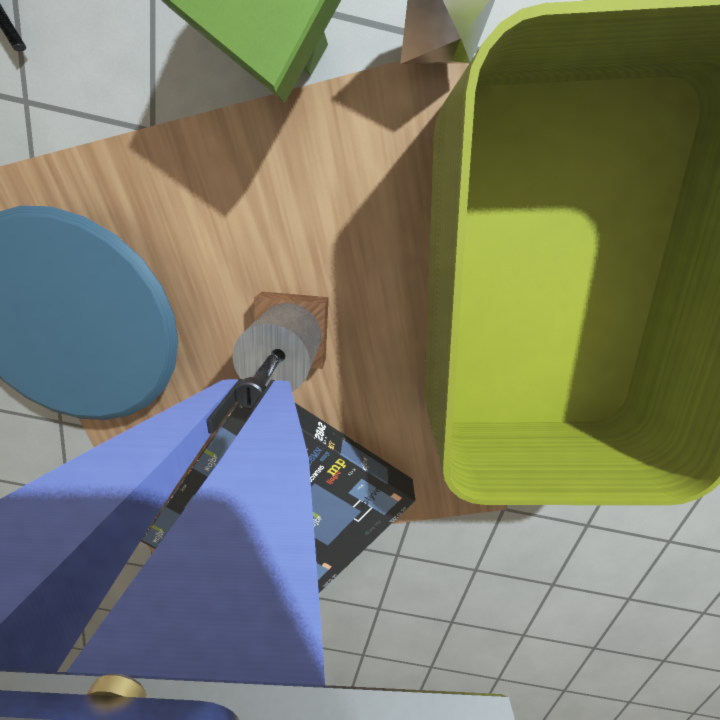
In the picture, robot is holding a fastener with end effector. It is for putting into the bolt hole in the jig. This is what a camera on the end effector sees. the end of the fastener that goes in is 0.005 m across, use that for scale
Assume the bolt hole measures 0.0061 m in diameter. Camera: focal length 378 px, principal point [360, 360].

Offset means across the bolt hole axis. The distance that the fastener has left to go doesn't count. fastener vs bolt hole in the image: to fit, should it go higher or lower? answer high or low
low
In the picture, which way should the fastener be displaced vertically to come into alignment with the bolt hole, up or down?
Down
